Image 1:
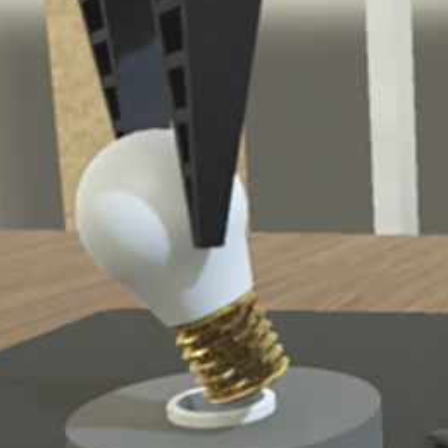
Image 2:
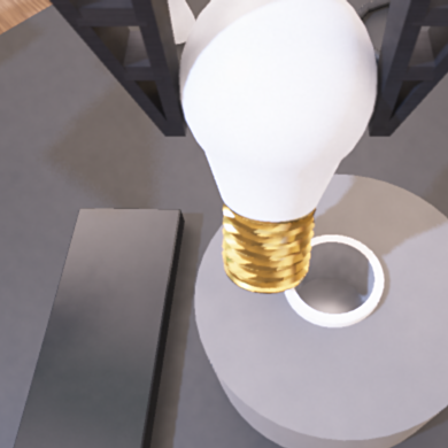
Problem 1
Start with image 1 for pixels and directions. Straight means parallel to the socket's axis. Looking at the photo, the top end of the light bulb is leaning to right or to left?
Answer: left
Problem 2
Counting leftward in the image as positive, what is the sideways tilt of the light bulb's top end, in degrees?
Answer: 22°
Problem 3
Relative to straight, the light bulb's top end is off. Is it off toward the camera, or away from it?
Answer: toward
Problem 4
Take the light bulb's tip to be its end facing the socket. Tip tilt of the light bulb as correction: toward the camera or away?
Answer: As correction, the tip should be tilted 2° toward the camera.
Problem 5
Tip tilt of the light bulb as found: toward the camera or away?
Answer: As found, the tip is tilted 2° away from the camera.
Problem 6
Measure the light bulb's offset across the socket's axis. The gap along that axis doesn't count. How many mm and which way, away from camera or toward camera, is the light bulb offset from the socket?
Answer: 19.6 mm toward the camera.
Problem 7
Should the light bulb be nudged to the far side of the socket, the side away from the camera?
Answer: Yes
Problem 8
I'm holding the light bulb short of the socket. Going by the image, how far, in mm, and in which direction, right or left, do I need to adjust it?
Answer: 8.3 mm, left
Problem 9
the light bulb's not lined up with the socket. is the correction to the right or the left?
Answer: to the left
